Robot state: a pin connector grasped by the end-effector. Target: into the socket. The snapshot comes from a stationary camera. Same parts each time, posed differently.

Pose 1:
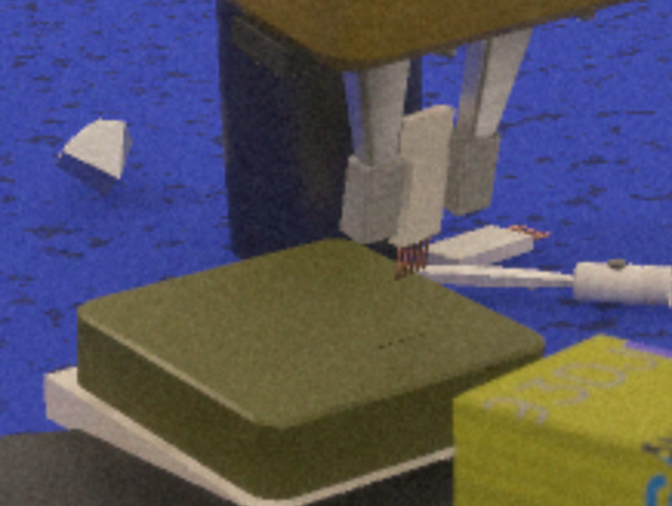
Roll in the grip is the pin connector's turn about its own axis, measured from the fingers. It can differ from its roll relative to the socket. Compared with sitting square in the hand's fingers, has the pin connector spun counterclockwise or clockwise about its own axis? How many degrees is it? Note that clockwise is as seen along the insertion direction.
19° counterclockwise
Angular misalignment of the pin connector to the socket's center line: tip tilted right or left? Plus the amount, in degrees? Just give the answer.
3° left
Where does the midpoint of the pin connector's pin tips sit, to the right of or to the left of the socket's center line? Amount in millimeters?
1.0 mm right
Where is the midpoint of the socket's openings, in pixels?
[401, 340]
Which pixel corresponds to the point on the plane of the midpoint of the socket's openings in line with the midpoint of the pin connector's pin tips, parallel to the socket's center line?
[407, 326]
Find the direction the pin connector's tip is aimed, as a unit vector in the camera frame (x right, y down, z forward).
[-0.09, 0.93, 0.37]

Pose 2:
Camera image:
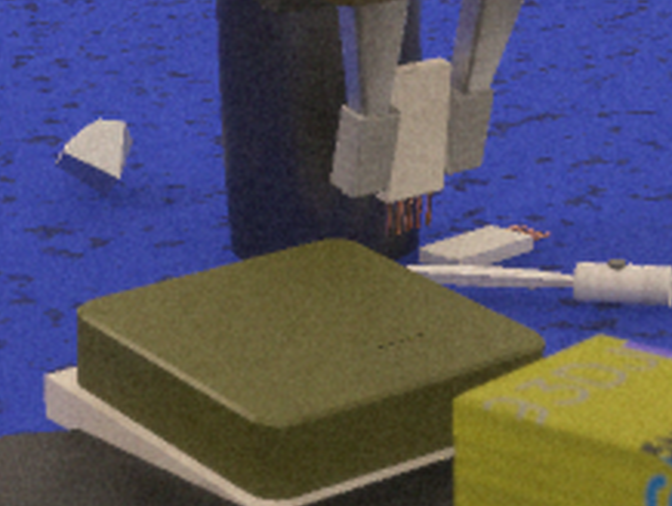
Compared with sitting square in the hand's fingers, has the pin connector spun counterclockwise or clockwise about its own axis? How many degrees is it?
0°
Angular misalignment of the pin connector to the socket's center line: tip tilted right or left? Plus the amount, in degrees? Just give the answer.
0°
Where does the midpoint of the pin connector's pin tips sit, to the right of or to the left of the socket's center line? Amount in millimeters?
0.0 mm
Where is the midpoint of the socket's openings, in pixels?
[401, 340]
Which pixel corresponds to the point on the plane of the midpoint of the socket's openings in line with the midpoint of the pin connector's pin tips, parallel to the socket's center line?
[401, 340]
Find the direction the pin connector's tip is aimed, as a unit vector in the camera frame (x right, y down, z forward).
[-0.03, 0.91, 0.42]
